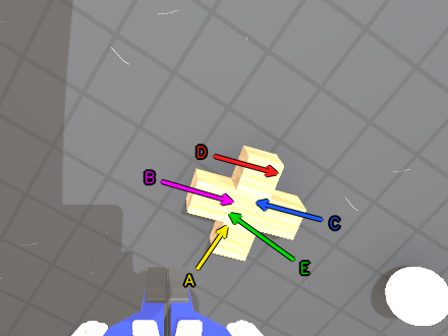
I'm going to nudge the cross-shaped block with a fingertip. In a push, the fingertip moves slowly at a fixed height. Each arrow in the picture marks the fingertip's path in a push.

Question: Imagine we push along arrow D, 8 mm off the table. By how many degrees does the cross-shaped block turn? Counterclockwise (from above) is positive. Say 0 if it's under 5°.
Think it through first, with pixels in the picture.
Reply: The push goes from (214, 156) to (275, 173).
In the picture, it goes mostly right.
The center of mass is at (244, 204).
The push's line passes above the center of mass.
Pushing right, above the center of mass, turns it clockwise.
Answer: -40
